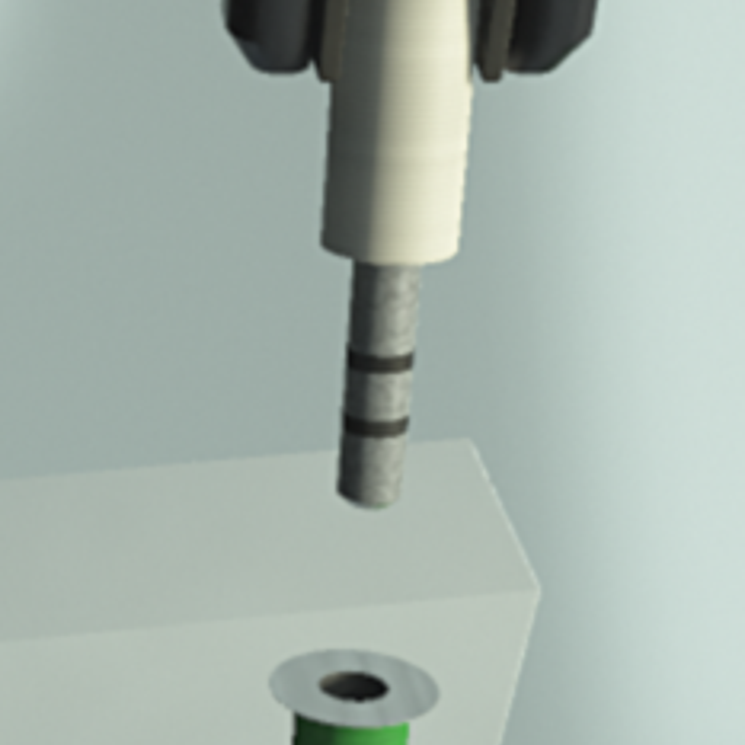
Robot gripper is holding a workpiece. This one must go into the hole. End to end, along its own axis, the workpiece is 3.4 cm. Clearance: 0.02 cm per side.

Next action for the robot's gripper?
It's lined up and straight, so guide it straight in.
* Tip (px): [368, 501]
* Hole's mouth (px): [353, 687]
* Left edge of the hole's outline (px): [318, 684]
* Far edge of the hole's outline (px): [354, 671]
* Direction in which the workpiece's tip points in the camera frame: [0.00, 0.91, 0.41]
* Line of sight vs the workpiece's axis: 68°
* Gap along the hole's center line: 0.0111 m
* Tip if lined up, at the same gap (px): [368, 501]
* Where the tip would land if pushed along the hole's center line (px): [353, 687]
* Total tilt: 0°
